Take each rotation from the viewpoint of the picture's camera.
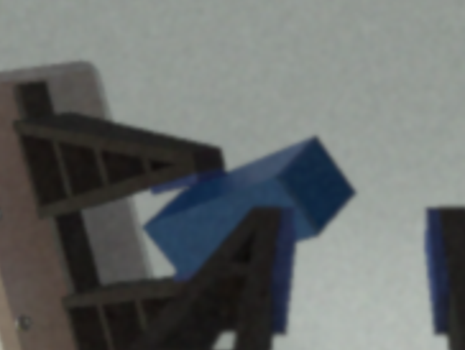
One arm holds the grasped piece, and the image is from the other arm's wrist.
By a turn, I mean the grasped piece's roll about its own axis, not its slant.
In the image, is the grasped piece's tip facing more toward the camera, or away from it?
toward
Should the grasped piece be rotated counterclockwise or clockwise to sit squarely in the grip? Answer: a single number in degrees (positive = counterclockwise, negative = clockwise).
-25
